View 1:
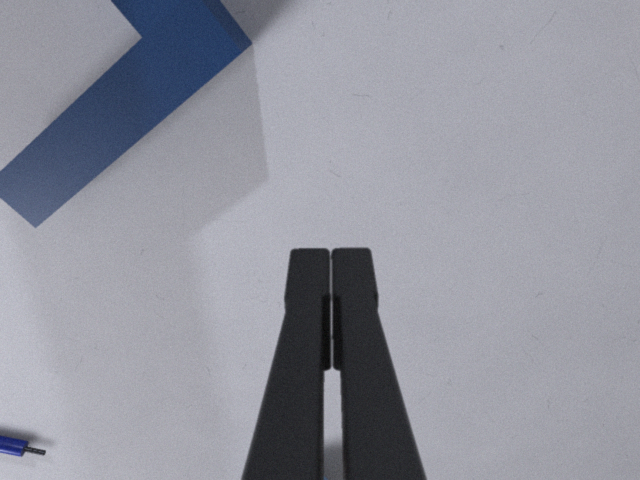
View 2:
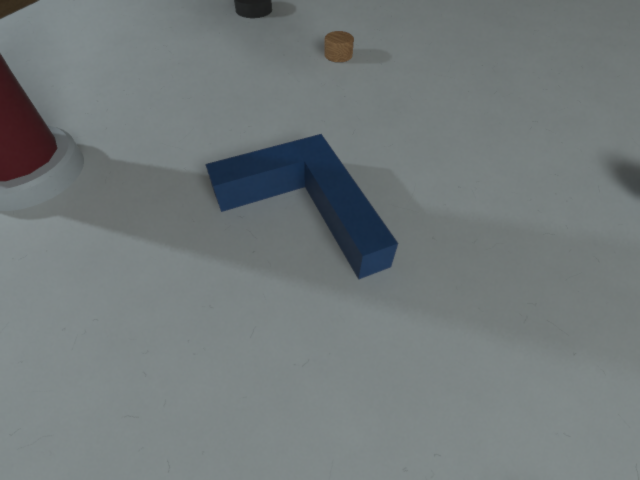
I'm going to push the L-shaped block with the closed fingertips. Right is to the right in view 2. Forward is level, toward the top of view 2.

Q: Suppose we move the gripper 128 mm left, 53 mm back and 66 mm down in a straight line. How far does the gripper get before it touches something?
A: All the way
